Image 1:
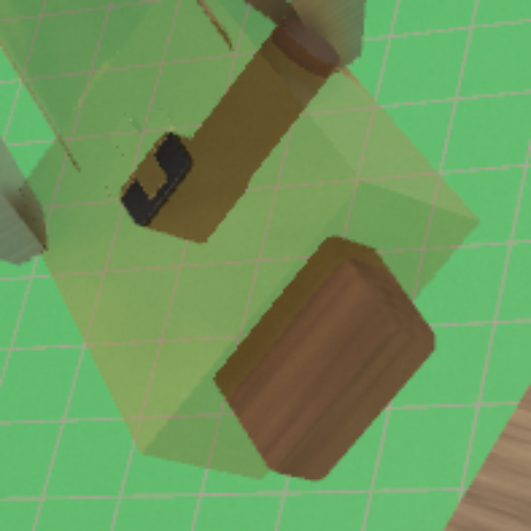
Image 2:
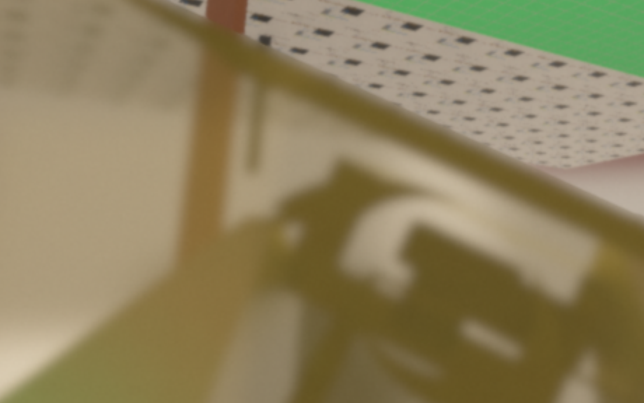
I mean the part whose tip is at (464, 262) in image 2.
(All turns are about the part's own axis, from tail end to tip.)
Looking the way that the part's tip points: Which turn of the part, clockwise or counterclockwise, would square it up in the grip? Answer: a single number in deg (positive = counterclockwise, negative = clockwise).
25.3
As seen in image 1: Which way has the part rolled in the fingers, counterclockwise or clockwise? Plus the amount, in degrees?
25.3° counterclockwise
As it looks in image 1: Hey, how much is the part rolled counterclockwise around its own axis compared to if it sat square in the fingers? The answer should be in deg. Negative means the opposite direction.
25.3
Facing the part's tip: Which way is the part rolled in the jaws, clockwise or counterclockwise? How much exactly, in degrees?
25.3° counterclockwise
